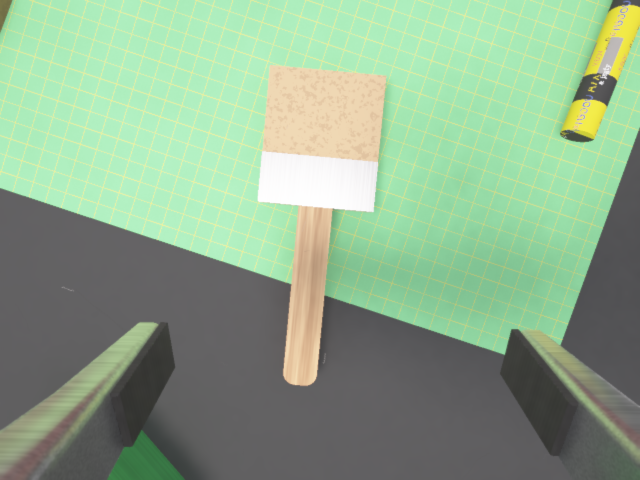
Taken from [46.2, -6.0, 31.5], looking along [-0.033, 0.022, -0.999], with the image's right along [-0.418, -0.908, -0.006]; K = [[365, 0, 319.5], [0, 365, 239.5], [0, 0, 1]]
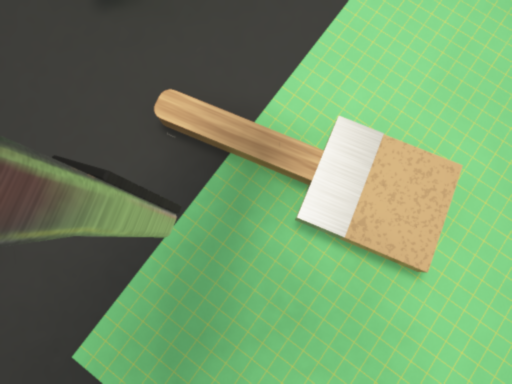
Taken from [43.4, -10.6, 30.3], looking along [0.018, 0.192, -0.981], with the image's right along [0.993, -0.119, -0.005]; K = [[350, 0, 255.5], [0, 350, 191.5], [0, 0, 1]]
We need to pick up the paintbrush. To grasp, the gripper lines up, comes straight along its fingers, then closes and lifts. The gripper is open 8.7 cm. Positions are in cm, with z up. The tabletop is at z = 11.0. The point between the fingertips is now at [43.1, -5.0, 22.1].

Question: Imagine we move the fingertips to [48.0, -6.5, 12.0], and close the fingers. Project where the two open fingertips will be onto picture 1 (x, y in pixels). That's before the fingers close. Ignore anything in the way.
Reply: [235, 189] and [398, 192]

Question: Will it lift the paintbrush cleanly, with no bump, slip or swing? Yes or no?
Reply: Yes
